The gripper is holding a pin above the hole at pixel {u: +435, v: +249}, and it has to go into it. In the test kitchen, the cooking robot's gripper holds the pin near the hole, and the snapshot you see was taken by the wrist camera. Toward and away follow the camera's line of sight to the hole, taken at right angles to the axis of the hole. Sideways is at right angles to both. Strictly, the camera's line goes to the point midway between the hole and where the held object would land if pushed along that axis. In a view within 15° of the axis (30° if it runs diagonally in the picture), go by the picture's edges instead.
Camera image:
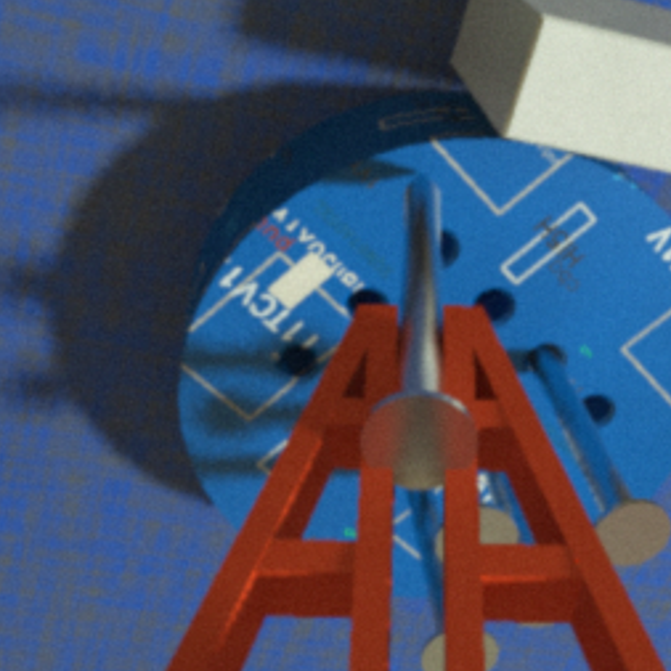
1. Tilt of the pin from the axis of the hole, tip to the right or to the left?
right

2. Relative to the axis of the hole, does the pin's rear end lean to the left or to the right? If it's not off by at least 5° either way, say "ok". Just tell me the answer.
left

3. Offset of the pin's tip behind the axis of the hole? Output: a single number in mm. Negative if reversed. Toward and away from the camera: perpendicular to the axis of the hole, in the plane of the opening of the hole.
-14.4

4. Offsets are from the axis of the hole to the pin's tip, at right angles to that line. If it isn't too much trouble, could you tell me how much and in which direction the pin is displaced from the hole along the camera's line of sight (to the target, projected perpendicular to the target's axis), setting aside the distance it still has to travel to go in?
14.4 mm toward the camera

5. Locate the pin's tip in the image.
(422, 174)

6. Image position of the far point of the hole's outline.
(442, 265)

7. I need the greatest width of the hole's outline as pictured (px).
40 px

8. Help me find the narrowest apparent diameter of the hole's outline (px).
35 px

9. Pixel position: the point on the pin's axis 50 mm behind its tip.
(420, 335)

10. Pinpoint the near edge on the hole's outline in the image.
(428, 233)

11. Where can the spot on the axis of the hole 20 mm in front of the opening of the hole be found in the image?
(457, 306)

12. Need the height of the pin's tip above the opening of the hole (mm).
1.1 mm

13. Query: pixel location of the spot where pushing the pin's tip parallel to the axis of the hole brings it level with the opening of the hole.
(421, 172)

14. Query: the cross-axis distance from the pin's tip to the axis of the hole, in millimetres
14.6 mm
